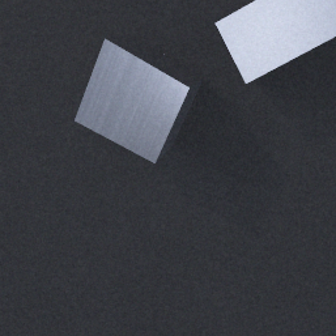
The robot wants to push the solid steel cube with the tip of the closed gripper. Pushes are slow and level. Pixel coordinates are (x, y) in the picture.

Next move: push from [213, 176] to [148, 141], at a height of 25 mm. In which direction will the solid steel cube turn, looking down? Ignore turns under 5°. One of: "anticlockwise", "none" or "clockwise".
clockwise
